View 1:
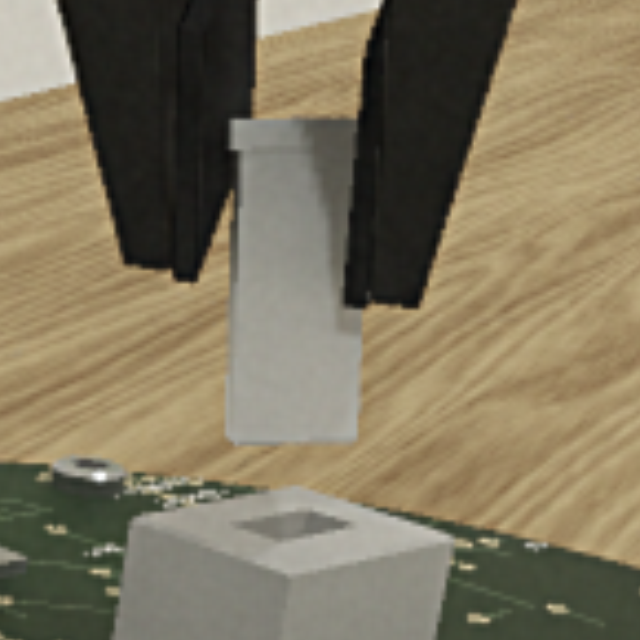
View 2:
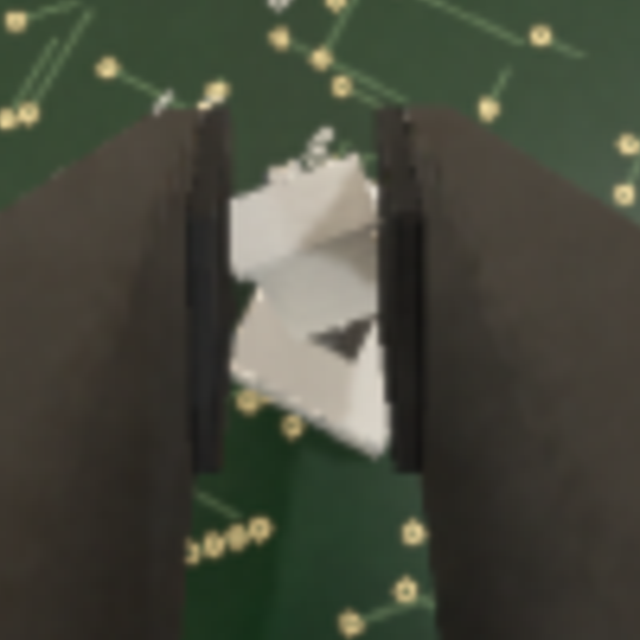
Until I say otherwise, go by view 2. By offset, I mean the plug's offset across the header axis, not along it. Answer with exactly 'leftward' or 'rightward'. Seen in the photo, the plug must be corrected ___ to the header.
rightward
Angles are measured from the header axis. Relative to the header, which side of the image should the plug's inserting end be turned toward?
Left
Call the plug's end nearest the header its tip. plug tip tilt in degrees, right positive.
9
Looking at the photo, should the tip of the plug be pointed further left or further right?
It should be pointed further left.
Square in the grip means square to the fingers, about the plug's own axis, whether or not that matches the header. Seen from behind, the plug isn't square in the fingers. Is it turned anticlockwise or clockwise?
anticlockwise
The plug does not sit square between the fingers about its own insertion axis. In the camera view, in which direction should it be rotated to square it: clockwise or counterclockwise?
Clockwise
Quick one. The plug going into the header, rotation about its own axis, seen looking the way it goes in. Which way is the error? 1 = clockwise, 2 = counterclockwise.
1
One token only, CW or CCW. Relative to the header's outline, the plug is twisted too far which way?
CW
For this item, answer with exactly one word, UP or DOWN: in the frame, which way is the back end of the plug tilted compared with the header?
UP
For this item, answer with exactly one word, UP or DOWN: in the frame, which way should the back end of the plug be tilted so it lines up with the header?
DOWN
